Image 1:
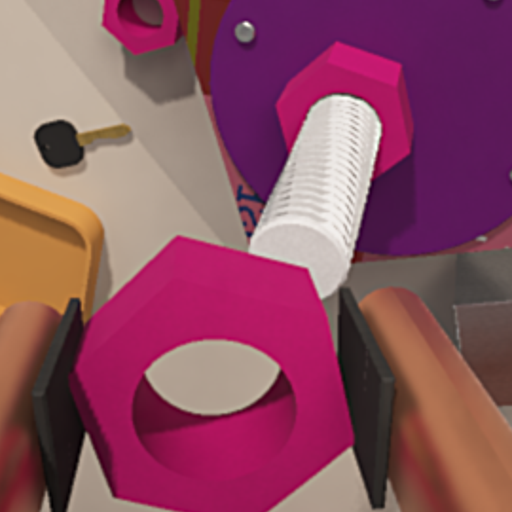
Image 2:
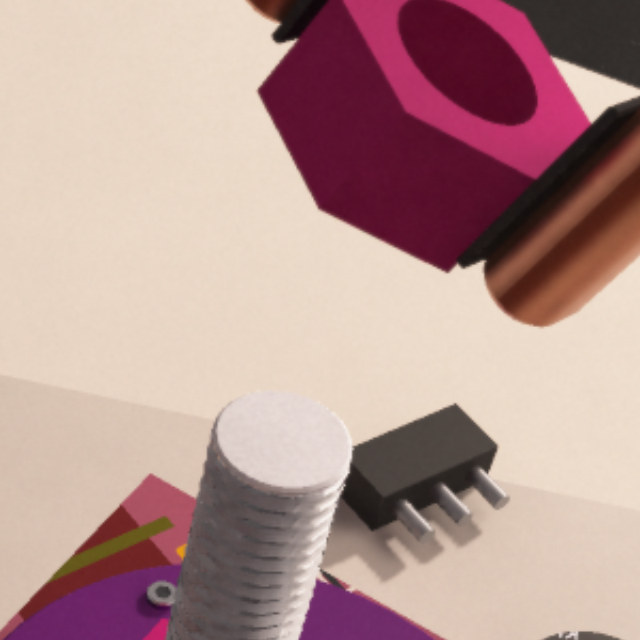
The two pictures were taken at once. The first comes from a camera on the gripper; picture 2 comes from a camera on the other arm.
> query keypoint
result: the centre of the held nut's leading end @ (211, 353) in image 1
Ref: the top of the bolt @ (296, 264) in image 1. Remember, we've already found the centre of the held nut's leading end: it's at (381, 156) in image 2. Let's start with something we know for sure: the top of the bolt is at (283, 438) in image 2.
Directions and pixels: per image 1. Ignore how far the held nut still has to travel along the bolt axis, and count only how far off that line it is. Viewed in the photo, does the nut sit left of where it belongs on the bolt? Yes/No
Yes
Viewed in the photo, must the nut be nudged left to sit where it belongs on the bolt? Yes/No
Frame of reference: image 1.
No
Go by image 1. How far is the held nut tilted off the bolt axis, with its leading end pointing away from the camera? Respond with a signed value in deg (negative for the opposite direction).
21
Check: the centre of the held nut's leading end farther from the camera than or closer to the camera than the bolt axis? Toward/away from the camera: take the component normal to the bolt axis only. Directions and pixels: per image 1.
closer
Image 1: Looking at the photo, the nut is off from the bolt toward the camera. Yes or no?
Yes
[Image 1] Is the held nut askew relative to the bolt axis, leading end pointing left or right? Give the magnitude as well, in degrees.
left, 12°
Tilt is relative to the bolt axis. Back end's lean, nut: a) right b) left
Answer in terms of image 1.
a
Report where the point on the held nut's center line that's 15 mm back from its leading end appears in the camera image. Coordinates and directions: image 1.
(213, 406)
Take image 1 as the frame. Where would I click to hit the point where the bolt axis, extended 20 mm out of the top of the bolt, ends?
(272, 329)
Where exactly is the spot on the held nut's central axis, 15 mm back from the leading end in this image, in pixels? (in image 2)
(457, 71)
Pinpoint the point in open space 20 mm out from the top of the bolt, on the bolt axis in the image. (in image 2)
(310, 331)
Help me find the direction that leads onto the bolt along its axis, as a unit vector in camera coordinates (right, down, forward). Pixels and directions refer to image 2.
[-0.04, 0.64, 0.76]
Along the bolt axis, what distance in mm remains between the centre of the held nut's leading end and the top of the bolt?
40 mm
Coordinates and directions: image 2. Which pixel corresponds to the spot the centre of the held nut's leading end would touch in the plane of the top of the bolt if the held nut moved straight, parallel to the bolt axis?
(318, 385)
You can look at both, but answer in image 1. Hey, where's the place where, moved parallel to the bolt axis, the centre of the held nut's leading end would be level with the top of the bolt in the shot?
(274, 210)
